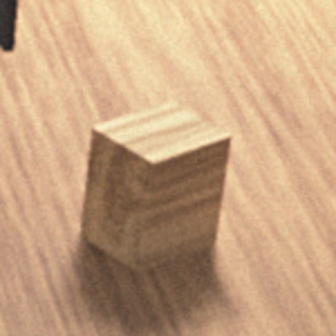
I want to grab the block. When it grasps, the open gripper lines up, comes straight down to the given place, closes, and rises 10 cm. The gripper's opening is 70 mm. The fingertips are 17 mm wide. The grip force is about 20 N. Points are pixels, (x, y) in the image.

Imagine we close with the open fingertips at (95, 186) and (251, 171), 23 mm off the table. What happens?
A finger hits the block on the way in.
